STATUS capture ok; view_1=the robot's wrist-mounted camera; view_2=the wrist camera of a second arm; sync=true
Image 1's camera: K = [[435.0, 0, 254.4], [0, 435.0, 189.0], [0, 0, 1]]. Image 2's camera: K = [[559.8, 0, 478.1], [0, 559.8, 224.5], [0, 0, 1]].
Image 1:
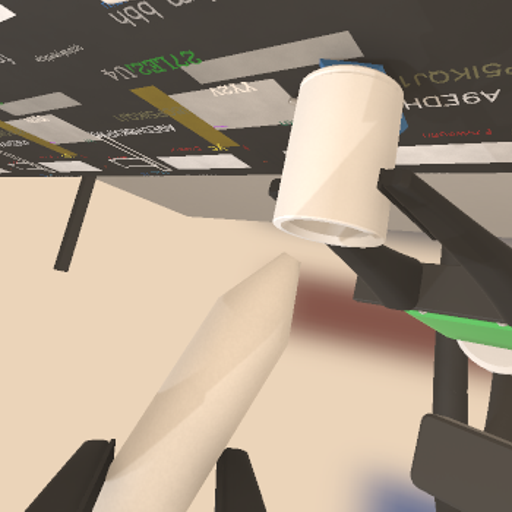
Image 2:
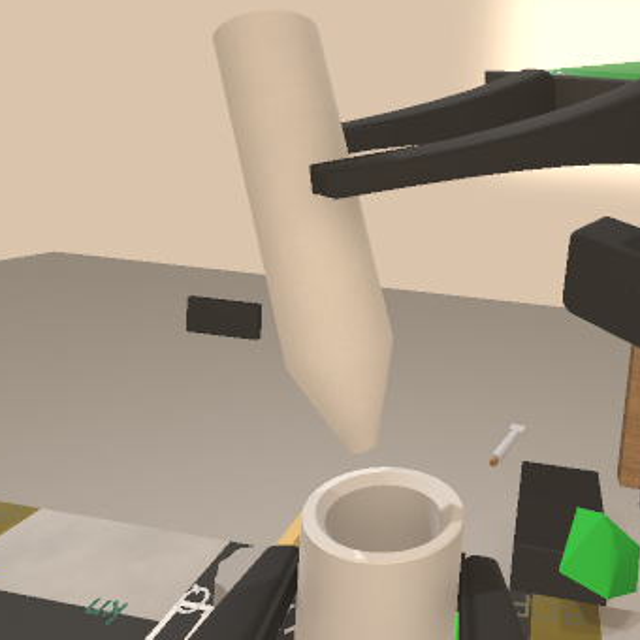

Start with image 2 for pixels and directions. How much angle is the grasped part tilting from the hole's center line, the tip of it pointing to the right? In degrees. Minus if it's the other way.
18
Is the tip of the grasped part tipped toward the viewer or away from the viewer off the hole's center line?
Toward
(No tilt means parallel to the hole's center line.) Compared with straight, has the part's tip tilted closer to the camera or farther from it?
Closer to the camera.
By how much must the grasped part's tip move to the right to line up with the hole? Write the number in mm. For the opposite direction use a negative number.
5.3
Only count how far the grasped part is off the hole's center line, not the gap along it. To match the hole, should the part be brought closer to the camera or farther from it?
Closer
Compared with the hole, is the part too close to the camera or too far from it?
Too far
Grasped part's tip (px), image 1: (292, 257)
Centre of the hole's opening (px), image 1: (327, 233)
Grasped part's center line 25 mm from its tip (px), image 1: (243, 334)
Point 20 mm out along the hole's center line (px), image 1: (315, 303)
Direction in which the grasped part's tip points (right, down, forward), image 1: [0.55, -0.83, 0.15]
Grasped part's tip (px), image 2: (363, 448)
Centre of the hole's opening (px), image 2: (385, 507)
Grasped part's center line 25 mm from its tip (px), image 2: (336, 332)
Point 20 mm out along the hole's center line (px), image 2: (392, 411)
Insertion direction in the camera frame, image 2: [-0.08, 0.99, 0.08]
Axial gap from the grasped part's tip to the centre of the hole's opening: 8.9 mm
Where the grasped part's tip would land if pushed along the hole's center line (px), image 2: (360, 488)
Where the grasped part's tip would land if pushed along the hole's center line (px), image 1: (298, 227)
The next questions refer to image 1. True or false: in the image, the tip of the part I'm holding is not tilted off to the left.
True
